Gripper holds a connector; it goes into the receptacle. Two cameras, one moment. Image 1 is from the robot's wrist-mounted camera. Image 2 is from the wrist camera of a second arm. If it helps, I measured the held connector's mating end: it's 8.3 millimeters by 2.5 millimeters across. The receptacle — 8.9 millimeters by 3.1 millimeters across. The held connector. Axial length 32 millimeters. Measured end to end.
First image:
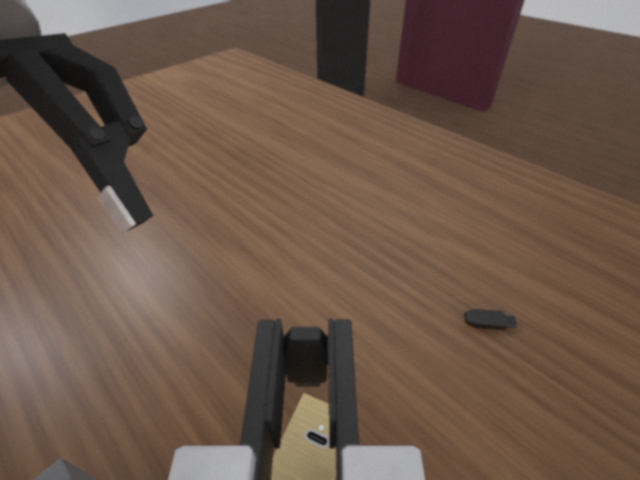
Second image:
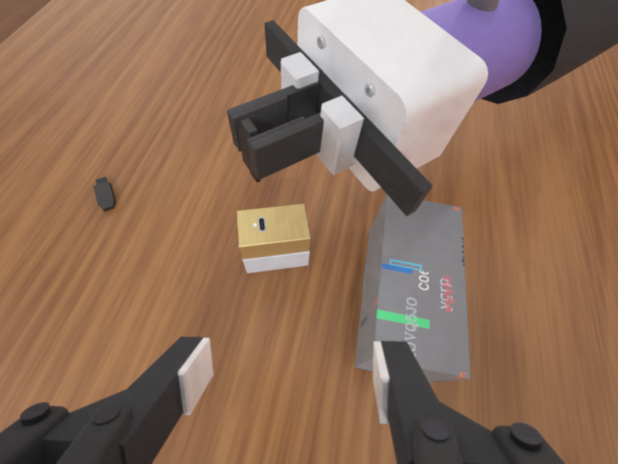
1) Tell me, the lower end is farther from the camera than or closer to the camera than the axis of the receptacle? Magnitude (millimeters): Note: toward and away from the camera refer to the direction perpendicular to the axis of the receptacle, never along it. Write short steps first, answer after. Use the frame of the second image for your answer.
The second image: lower end at (255, 176), receptacle at (262, 224)
The first image: lower end at (307, 383), receptacle at (317, 438)
Let g be the gap along the axis, d the offset away from the second image's camera, and s the offset to the right in the second image
s ≈ 0.6 mm
In the second image it looks 23.3 mm out along the axis: 0.48 g + 0.88 d = 23.3
In the first image it looks 15.6 mm out along the axis: 0.3 g - 0.41 d - 0.86 s = 15.6
Solving: g = 51.5 mm, d = -1.6 mm
Final answer: Closer, 1.6 mm
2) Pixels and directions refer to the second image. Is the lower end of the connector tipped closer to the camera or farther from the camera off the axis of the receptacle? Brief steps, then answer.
Lower end at (255, 176)
30 mm back along its center line: (249, 129)
If it were straight, that would be at (247, 130)
The difference has a component of 1.6 px farther from the camera
At about 1.85 px/mm, that's 1.6 / 1.85 = 0.9 mm
Its back end leans asin(0.9 / 30) = 2° that way, so its lower end points closer to the camera
Final answer: Closer
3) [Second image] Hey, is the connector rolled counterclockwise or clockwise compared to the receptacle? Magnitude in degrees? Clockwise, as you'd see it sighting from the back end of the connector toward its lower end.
Counterclockwise, 24°
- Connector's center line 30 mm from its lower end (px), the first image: (305, 336)
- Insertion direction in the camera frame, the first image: [0.02, 0.71, 0.70]
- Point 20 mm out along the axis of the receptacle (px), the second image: (259, 207)
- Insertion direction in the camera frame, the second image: [-0.05, 0.47, 0.88]
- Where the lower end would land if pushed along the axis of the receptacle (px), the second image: (263, 226)
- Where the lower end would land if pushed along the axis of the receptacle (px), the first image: (312, 438)
